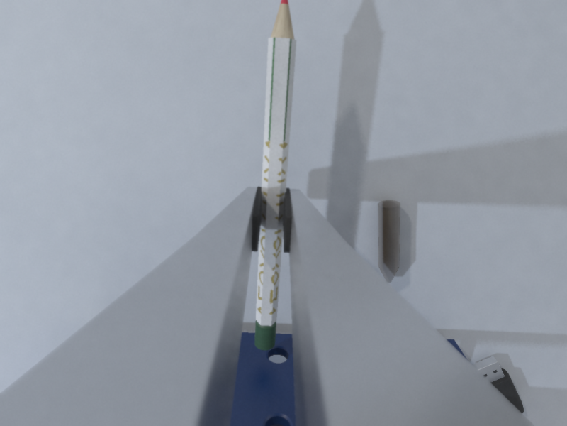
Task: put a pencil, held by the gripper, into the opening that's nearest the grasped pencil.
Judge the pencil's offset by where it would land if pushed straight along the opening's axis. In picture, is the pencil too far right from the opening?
No
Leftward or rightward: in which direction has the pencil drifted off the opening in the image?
Leftward
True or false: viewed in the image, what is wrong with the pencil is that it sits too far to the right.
False
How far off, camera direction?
3.8 mm too close to the camera.
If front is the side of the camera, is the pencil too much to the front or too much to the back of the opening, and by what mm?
Too much to the front, 3.8 mm.
